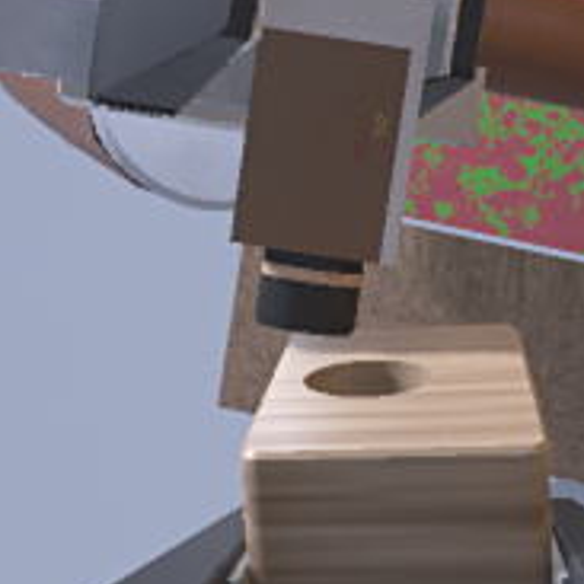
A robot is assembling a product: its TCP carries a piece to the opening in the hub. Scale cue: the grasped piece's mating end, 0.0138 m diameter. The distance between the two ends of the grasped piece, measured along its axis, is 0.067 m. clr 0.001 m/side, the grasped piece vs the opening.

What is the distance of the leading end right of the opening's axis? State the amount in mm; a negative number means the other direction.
-7.9

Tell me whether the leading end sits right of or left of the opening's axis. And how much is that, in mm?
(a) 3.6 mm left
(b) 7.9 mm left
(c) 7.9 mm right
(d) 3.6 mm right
b

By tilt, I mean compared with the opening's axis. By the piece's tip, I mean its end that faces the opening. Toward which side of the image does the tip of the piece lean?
Left

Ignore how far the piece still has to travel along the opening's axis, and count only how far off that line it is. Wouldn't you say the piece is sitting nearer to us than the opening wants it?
No

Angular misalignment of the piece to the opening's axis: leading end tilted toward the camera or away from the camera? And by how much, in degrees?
Toward, 7°

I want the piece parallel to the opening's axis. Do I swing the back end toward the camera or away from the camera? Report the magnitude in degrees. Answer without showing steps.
Toward, 7°

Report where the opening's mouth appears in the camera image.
(368, 377)

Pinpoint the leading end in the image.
(304, 327)

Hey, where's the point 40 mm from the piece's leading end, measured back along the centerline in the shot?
(346, 34)

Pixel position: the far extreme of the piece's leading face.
(303, 321)

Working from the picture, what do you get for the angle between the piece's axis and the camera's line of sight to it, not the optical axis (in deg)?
83°

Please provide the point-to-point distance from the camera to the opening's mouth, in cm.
14.8 cm

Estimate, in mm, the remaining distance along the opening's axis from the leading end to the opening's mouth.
1.7 mm

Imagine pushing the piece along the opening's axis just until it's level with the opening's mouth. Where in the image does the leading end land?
(304, 339)

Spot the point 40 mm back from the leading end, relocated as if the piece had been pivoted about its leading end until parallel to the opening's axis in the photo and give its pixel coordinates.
(287, 29)
